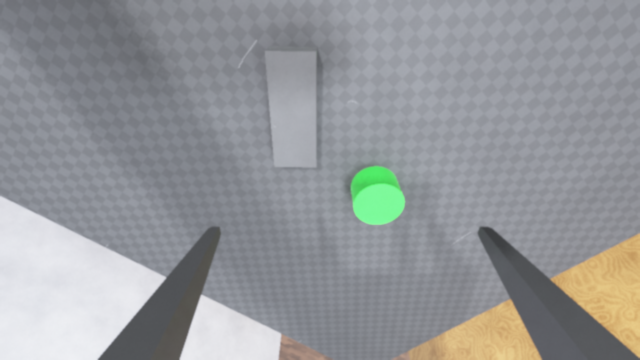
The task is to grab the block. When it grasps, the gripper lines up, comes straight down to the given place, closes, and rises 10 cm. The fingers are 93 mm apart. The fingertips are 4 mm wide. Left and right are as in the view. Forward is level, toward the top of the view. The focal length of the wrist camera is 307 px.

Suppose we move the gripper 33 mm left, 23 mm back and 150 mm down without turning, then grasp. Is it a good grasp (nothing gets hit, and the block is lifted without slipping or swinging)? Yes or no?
Yes

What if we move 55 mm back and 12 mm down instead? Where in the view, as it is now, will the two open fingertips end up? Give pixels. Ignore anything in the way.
(246, 297) and (436, 297)

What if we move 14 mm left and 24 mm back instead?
(195, 275) and (426, 275)

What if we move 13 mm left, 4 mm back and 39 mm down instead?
(216, 180) and (413, 180)

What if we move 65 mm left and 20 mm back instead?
(64, 267) and (298, 267)
